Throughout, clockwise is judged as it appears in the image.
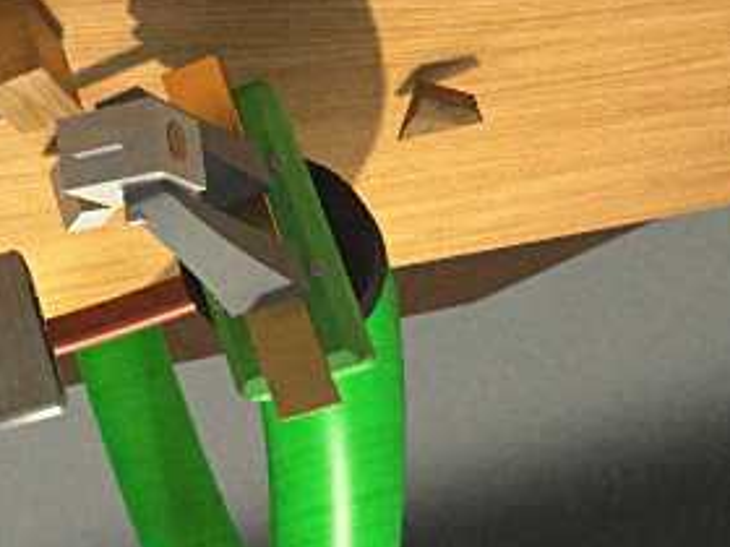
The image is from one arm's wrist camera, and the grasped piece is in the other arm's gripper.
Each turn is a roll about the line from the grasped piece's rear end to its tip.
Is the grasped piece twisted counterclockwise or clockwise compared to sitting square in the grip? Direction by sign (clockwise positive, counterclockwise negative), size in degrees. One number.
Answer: 12
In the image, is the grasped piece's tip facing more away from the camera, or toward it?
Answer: toward
